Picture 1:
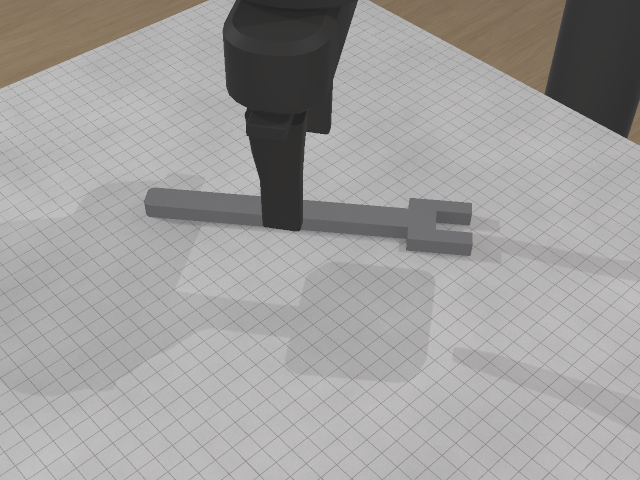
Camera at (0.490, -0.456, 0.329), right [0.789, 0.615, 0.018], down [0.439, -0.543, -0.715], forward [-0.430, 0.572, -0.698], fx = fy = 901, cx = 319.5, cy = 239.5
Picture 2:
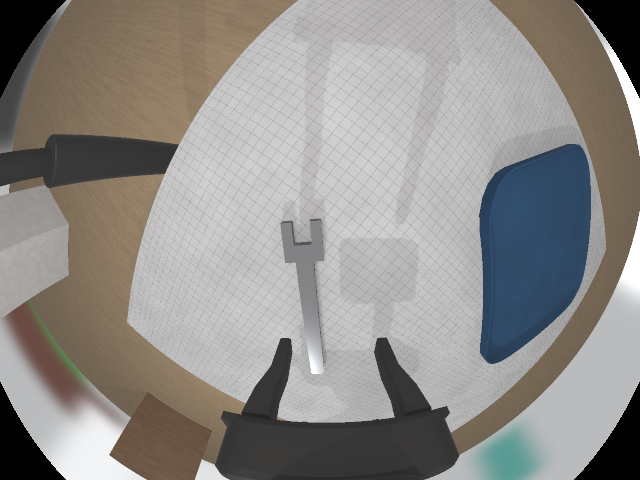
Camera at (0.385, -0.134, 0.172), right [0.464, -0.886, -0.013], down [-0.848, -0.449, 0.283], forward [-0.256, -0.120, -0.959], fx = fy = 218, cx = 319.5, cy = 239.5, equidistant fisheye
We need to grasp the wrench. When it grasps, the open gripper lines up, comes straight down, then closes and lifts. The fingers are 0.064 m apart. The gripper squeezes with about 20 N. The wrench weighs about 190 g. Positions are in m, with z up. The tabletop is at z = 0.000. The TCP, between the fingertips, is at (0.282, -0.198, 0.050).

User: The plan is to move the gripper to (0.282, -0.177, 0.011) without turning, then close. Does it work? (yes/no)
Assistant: no

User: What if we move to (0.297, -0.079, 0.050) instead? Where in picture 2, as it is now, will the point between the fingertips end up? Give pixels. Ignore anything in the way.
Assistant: (193, 261)

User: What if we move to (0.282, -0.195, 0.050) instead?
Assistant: (331, 346)

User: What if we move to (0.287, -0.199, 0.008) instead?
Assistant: (335, 312)

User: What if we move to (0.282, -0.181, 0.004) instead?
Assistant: (316, 306)

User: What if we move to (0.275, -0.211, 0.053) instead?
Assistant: (344, 361)

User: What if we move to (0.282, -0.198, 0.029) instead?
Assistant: (333, 330)

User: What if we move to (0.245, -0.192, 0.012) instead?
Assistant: (308, 342)
